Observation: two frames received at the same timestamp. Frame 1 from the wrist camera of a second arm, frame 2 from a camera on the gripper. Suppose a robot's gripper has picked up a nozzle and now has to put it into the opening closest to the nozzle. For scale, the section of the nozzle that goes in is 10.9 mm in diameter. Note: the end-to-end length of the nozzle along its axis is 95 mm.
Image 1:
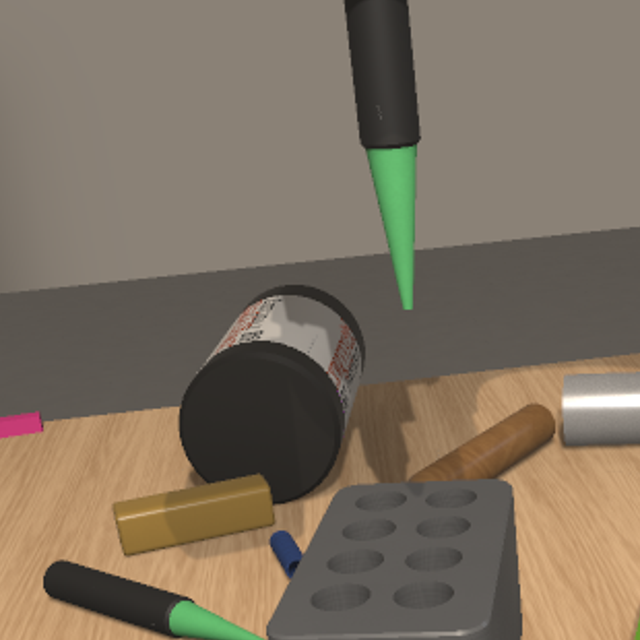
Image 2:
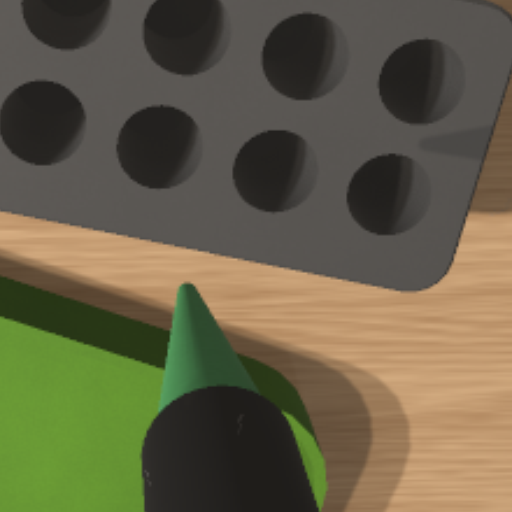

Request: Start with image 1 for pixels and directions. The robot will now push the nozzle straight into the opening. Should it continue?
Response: Yes. It's lined up and straight, so slide it straight in.
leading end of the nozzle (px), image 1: (407, 308)
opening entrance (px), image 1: (433, 558)
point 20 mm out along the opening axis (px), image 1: (426, 482)
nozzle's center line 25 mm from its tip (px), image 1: (395, 193)
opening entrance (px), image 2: (160, 147)
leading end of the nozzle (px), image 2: (187, 291)
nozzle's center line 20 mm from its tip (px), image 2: (202, 371)
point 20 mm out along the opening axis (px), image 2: (165, 183)
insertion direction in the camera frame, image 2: [-0.02, -0.27, 0.96]
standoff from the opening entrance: 61.7 mm
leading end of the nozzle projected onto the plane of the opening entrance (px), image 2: (162, 147)
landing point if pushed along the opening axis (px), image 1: (433, 558)
